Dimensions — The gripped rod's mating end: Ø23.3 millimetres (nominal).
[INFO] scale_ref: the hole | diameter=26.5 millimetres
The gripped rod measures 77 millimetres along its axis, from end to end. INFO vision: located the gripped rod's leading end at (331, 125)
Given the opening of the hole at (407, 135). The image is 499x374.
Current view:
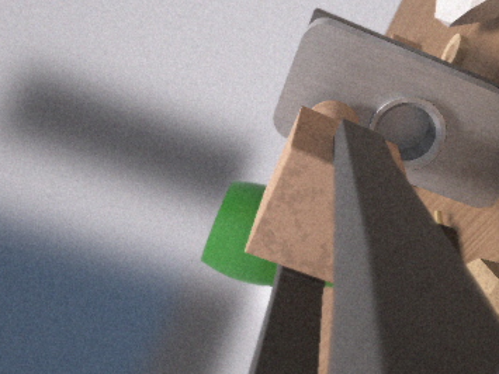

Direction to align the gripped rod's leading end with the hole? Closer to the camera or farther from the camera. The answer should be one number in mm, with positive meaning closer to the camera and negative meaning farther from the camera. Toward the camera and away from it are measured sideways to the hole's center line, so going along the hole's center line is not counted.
-13.5
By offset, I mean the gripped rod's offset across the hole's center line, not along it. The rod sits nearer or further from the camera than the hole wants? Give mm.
Nearer, 13.5 mm.
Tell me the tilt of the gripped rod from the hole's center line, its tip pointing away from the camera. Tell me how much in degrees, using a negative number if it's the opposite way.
-2.1
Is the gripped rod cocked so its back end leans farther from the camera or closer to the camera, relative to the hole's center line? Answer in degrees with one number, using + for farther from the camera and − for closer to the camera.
2.1
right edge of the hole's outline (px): (436, 128)
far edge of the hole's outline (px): (413, 161)
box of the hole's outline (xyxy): [377, 106, 436, 162]
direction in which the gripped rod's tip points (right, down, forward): [-0.01, -0.34, 0.94]
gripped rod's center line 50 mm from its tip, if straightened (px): (330, 172)
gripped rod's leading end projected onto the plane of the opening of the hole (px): (331, 124)
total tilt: 2.5 deg
